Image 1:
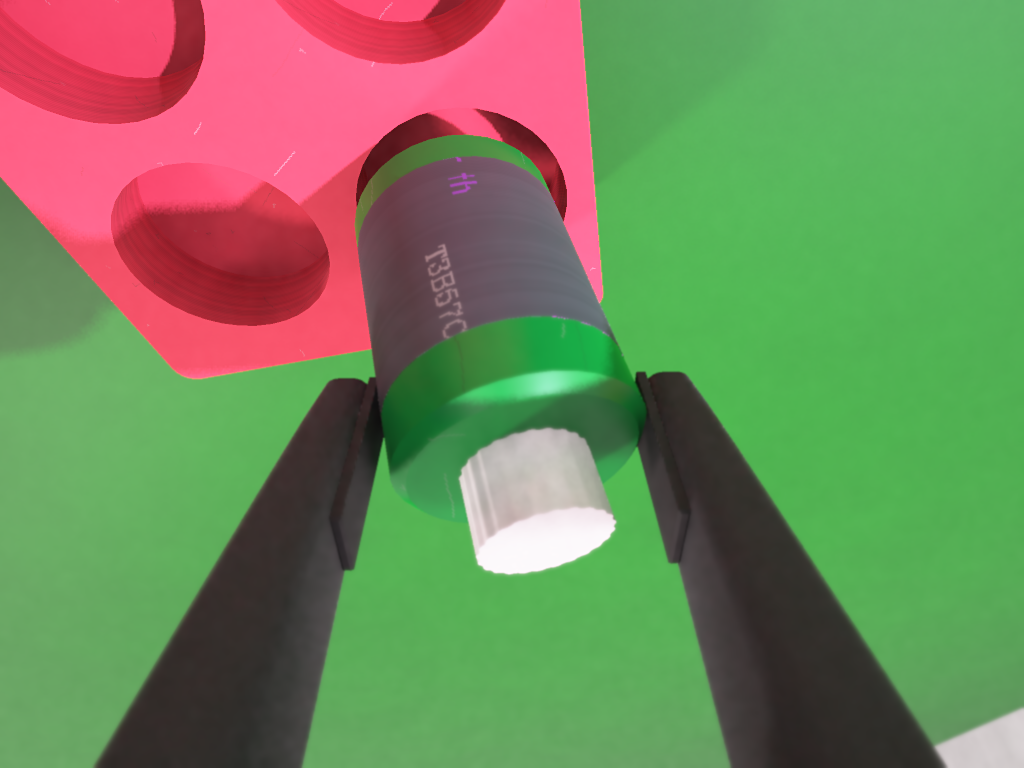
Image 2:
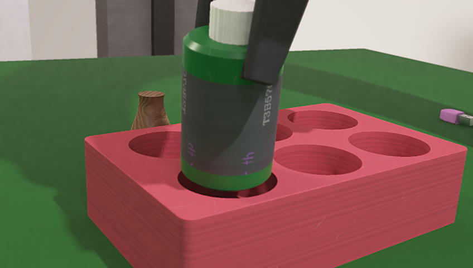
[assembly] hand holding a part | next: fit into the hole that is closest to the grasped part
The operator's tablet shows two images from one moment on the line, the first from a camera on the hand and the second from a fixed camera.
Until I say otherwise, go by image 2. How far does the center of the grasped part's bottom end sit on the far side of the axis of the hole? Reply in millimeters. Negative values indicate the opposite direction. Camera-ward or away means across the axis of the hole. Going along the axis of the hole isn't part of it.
1.8
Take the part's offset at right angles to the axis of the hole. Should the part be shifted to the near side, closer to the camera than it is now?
Yes
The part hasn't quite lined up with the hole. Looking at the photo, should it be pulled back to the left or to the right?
It should be pulled back to the right.
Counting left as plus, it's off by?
0.8 mm
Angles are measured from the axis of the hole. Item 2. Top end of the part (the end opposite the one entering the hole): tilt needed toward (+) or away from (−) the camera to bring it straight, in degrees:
-10°
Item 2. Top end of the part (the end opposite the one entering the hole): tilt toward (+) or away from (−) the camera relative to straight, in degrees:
10°
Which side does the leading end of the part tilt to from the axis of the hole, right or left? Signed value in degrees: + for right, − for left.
-1
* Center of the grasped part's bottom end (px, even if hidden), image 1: (453, 218)
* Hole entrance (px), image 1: (463, 209)
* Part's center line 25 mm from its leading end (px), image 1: (479, 307)
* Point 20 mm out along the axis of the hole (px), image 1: (465, 274)
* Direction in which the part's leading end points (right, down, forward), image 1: [-0.23, -0.77, 0.59]
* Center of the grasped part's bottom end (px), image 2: (226, 169)
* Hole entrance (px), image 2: (227, 177)
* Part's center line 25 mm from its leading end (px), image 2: (229, 115)
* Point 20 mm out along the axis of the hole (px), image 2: (229, 132)
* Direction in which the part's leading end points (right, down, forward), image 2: [-0.07, 0.89, 0.45]
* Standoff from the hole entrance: 3.1 mm
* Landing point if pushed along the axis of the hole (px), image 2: (225, 176)
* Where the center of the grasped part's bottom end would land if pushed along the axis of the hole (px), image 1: (453, 209)
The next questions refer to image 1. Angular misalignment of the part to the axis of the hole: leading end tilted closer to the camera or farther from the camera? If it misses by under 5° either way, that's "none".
none
